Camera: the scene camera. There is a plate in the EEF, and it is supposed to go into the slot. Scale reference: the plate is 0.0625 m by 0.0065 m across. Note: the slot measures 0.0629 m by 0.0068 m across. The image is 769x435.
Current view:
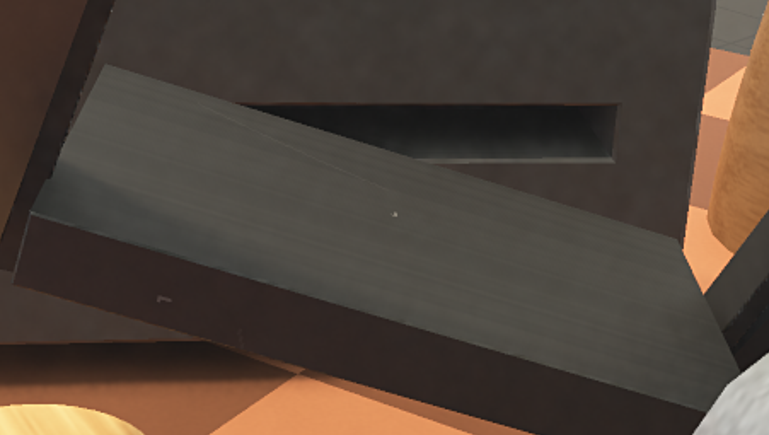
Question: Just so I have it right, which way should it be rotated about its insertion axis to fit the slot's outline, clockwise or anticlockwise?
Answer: Anticlockwise

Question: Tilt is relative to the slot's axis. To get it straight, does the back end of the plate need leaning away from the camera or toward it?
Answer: Away from the camera

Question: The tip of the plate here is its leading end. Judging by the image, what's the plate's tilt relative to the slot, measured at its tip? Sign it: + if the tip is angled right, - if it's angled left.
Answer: 5°

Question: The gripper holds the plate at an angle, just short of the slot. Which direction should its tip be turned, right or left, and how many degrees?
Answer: Left, 5 degrees

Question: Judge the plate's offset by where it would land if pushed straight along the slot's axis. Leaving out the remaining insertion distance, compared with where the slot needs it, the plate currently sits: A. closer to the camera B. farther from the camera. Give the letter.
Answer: A
